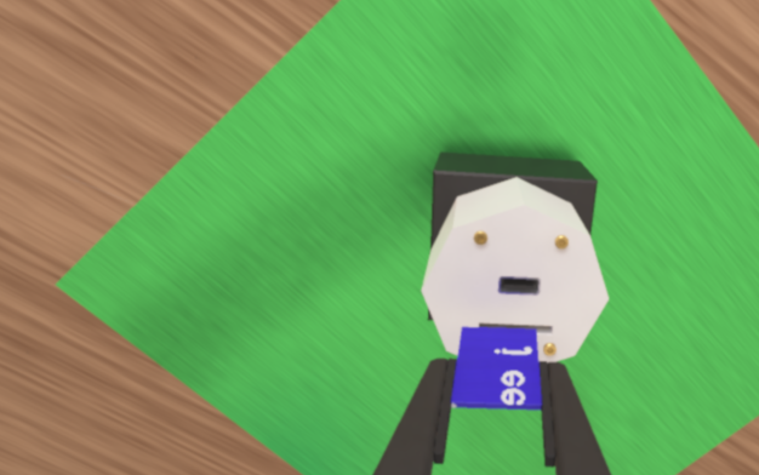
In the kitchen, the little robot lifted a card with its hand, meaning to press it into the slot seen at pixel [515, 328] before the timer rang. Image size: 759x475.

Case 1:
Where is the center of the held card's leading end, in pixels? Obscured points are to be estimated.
(499, 330)
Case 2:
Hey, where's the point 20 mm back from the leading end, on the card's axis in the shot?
(497, 374)
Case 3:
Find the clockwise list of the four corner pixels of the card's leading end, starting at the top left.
(461, 326), (536, 328), (536, 333), (461, 331)
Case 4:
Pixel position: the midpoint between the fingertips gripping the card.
(497, 364)
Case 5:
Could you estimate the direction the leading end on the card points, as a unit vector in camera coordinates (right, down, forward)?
[0.00, -0.41, 0.91]
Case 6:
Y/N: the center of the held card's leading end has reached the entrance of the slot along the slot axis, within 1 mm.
No
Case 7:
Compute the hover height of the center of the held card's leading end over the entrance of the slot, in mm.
7 mm
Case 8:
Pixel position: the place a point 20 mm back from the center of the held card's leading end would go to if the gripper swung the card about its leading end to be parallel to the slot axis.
(501, 366)
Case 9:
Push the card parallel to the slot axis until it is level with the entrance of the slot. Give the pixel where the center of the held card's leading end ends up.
(498, 318)
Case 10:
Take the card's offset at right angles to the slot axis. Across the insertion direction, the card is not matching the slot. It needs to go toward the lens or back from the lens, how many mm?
Back from the lens, 4 mm.
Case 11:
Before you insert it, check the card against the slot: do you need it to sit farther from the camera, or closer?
Farther
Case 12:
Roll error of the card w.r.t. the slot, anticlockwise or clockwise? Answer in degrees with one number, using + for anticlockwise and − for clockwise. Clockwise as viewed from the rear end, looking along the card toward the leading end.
2
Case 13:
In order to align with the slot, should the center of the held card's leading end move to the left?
No
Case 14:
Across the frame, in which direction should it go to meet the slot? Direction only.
right
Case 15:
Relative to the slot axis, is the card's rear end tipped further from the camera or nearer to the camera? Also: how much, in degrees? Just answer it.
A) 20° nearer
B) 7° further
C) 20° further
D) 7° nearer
B
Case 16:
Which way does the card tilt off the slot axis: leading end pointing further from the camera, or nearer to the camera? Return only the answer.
Nearer
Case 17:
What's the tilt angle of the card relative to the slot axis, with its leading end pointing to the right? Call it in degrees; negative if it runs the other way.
4
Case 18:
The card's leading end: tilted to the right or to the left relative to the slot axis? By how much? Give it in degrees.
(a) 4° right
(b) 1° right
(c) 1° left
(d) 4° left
a
